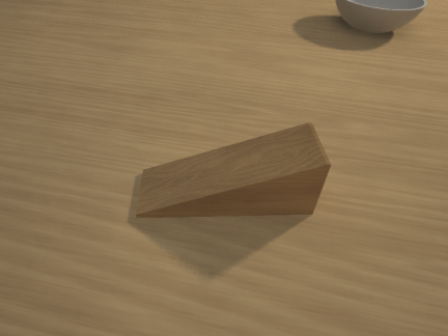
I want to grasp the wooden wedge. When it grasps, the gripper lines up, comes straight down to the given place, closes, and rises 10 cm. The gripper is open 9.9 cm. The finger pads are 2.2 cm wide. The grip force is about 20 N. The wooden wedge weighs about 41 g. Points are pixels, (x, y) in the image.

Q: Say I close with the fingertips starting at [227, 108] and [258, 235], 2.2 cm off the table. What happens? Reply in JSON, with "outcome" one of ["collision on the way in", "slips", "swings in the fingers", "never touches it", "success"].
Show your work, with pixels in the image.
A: Way in: clear.
The fingers overlap it by 0.7 cm from their tips.
Width at the pads: 3.3 cm
Once gripped, the pads press on it head-on.
Weight: about 41 g
Center of mass: [249, 176], 0.2 cm horizontally from the middle of where it's gripped
The pads can hold that.
Answer: {"outcome": "success"}
